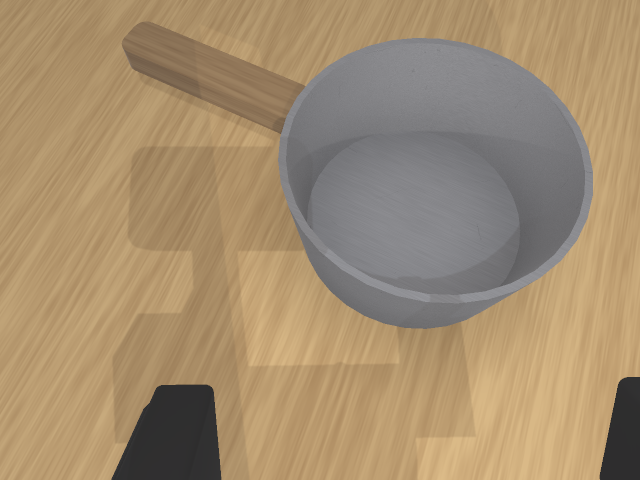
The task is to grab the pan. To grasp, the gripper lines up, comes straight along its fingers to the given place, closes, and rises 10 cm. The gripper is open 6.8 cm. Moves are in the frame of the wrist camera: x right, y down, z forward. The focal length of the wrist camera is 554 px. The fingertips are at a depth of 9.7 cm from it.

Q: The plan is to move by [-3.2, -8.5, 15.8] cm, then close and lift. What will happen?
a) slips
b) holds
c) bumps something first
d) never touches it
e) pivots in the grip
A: e
